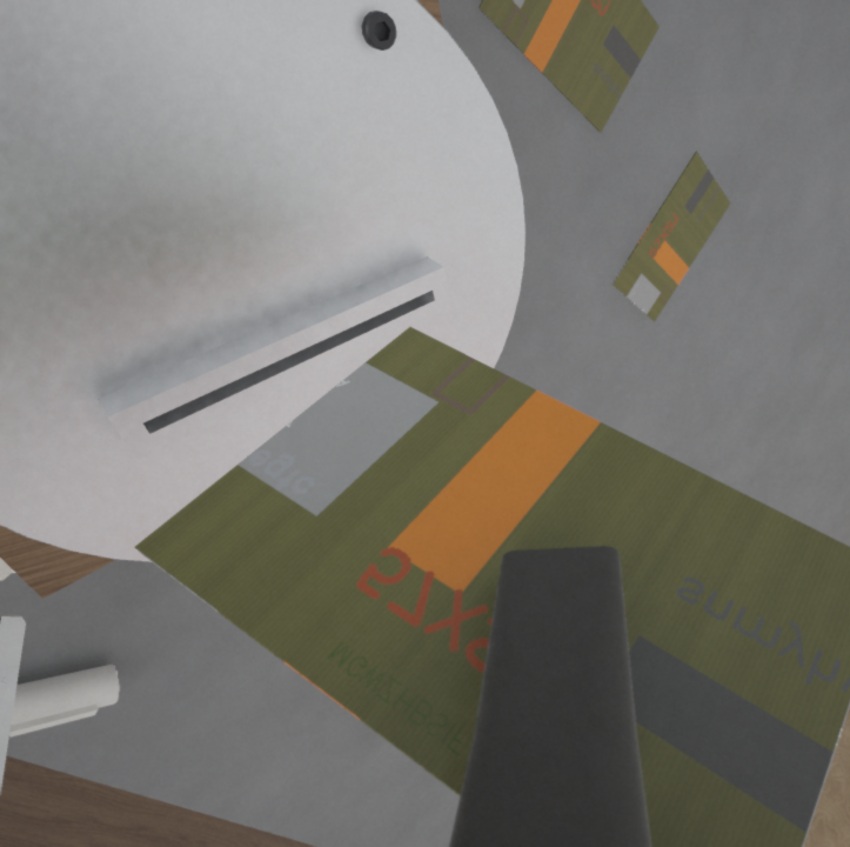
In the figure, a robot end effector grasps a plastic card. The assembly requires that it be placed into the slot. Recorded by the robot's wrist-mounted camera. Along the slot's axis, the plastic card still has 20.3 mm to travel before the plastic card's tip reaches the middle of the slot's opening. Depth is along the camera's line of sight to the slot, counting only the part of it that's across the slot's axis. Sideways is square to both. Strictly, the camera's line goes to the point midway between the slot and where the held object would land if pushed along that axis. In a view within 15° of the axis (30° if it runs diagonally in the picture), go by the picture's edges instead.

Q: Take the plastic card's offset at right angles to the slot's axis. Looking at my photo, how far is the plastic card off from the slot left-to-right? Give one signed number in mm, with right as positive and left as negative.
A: -8.7 mm
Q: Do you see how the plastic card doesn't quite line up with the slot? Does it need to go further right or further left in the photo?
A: It needs to go further right.
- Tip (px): [292, 421]
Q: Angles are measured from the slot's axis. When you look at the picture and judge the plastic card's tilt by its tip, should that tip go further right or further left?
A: The tip should go further right.
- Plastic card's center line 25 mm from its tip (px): [419, 497]
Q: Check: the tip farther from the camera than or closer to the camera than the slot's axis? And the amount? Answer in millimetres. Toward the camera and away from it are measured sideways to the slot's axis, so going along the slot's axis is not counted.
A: 5.6 mm closer
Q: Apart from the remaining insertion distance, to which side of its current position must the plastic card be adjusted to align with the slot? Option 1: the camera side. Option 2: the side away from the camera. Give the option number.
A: 2
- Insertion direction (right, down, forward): [-0.65, -0.47, 0.60]
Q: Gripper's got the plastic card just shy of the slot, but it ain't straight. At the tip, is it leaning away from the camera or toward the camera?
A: Toward
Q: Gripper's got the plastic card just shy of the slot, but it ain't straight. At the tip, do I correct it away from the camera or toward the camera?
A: Away
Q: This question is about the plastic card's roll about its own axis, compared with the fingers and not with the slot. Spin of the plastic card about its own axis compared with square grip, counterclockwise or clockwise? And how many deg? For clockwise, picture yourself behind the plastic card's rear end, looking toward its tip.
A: 2° counterclockwise
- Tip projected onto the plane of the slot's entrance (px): [245, 366]
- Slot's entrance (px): [304, 355]
